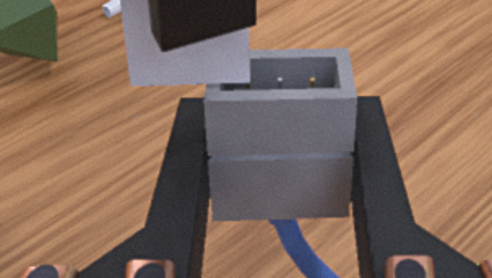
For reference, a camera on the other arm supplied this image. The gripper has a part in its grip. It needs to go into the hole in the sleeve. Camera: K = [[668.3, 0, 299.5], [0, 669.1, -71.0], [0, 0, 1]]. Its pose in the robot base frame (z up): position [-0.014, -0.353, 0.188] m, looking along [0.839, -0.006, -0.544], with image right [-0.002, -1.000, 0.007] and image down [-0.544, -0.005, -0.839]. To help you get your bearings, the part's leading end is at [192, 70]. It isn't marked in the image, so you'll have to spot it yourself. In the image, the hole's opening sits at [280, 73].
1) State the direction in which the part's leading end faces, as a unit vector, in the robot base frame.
[-0.11, 0.01, -0.99]
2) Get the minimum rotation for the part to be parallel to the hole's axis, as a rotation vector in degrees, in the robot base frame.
[0, 0, 0]
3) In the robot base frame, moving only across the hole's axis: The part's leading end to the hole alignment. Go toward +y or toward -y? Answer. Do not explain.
-y
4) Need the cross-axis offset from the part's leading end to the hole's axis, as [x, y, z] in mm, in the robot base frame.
[0.1, -16.1, -0.1]
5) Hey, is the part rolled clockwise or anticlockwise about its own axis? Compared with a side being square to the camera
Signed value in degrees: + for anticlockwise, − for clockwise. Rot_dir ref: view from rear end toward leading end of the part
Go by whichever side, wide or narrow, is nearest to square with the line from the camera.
-7
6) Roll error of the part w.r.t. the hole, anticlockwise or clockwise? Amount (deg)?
1 deg anticlockwise
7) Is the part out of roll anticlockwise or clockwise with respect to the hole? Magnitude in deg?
1 deg anticlockwise
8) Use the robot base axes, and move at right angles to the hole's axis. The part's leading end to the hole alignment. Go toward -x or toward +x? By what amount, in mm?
0.1 mm +x
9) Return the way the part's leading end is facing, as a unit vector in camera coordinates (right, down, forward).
[-0.01, 0.89, 0.45]
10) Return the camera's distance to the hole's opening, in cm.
12.6 cm
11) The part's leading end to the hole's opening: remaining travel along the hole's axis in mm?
0.6 mm
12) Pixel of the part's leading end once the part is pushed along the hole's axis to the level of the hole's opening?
[192, 72]
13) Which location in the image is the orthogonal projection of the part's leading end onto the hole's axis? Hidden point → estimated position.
[280, 70]
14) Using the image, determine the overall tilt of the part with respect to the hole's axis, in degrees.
0
